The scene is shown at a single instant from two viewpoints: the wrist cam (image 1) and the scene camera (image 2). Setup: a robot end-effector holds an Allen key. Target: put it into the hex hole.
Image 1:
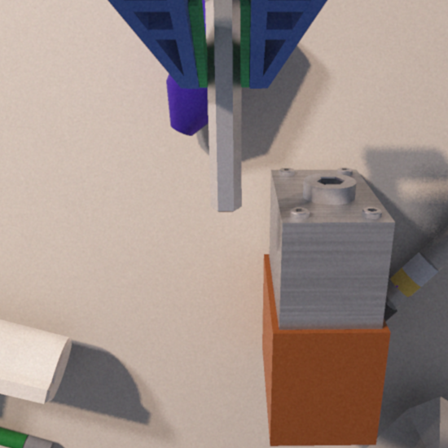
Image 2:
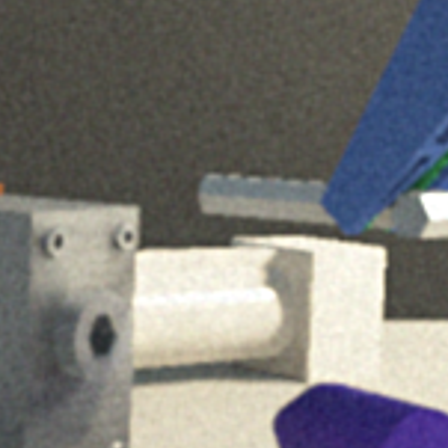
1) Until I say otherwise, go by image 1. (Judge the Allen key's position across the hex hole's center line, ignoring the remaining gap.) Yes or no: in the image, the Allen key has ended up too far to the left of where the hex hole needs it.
Yes
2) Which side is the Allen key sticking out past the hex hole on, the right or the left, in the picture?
left
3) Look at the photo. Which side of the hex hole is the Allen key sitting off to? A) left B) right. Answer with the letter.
A
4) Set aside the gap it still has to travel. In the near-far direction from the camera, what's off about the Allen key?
It's too near the camera.
